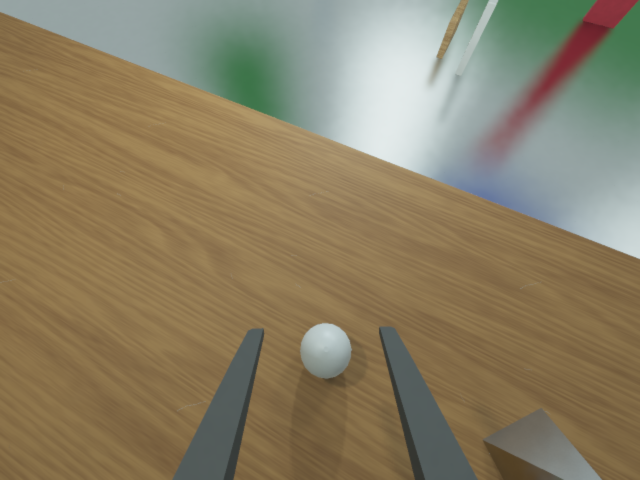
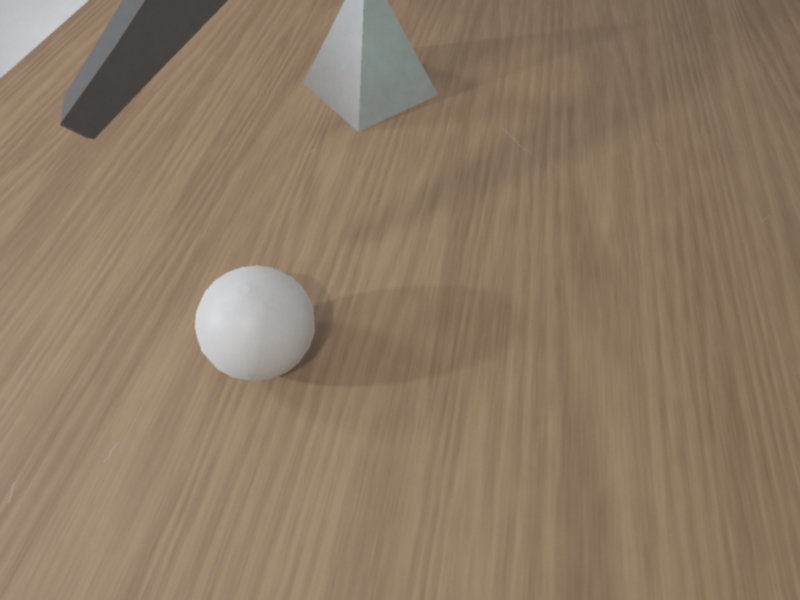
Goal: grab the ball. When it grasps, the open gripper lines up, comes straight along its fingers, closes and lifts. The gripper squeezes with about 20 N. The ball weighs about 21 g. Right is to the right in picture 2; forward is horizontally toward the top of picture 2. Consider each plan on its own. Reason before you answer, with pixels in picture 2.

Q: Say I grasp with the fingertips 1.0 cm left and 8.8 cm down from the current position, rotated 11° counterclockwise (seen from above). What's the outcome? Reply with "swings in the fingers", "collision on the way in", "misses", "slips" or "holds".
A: Open fingertips: [173, 248] and [216, 369]
Their height above the table: 4.0 cm
Way in: clear.
Between the pads: nothing. They close 0.2 cm to the side of it.
Answer: misses

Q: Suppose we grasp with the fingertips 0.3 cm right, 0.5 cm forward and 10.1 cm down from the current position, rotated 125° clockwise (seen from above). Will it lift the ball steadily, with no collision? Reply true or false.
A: Open fingertips: [180, 293] and [314, 335]
Their height above the table: 2.7 cm
Way in: clear.
The fingers overlap it by 1.5 cm from their tips.
Width at the pads: 3.8 cm
Once gripped, the pads press on it about 15° from head-on.
Weight: about 21 g
Center of mass: [257, 323]
The pads can hold that.
Answer: true

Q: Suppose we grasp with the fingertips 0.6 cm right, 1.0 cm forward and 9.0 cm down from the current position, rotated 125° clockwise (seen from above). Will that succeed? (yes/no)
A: Open fingertips: [182, 259] and [321, 301]
Their height above the table: 3.8 cm
Way in: clear.
The fingers overlap it by 0.6 cm from their tips.
They meet a corner or a slope.
That's too steep for friction to hold.
Answer: no

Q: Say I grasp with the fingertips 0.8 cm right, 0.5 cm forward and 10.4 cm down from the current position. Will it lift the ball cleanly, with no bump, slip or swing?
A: Open fingertips: [254, 263] and [275, 384]
Their height above the table: 2.4 cm
Way in: clear.
The fingers overlap it by 1.6 cm from their tips.
Width at the pads: 3.8 cm
Once gripped, the pads press on it about 15° from head-on.
Weight: about 21 g
Center of mass: [257, 323]
The pads can hold that.
Answer: Yes.
